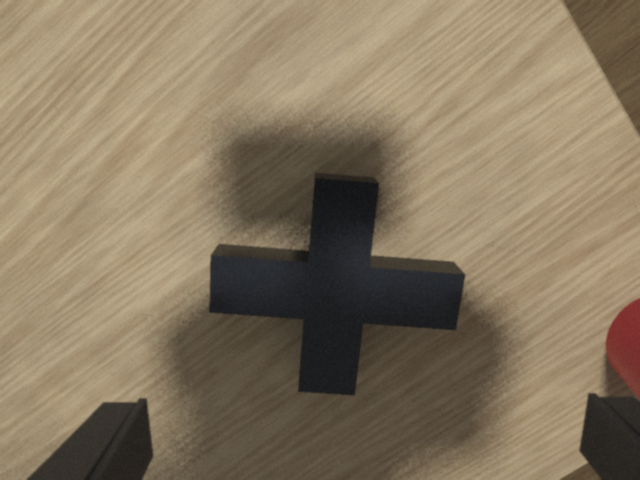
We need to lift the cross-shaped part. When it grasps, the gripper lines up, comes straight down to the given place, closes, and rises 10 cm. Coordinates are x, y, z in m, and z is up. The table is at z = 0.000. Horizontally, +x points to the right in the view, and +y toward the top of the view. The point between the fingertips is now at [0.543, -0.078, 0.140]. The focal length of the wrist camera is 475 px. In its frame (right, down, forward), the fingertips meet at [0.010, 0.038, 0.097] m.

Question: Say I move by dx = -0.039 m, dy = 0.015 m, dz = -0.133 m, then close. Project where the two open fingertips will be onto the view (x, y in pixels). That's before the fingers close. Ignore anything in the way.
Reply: [158, 216] and [348, 215]

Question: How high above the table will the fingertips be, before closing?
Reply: 0.008 m

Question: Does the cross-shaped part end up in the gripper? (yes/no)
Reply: no
